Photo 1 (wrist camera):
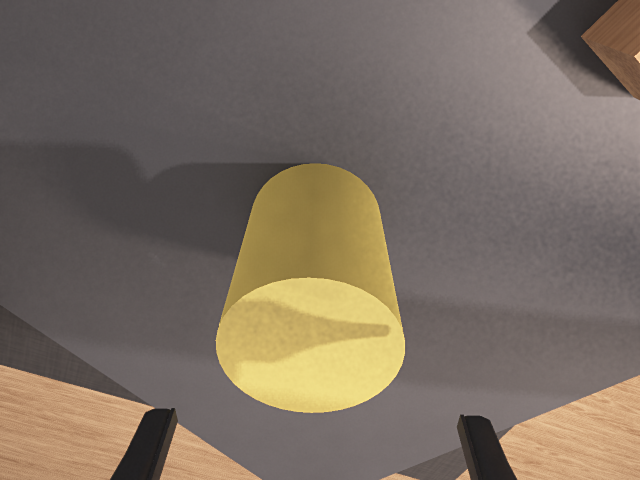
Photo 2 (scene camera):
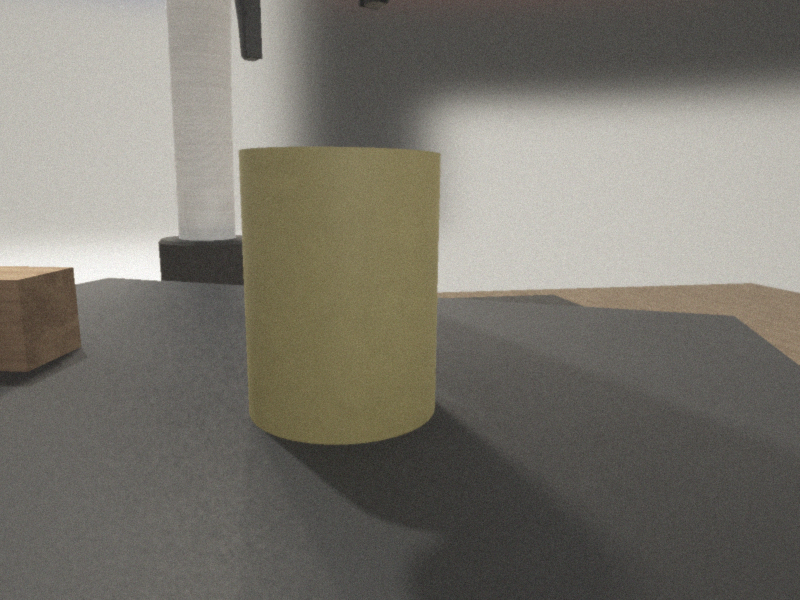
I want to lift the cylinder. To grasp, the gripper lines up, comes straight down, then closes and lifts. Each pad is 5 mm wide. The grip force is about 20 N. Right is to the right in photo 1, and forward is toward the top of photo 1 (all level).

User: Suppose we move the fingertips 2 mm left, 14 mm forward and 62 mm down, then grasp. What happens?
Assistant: It slips out as the fingers close.
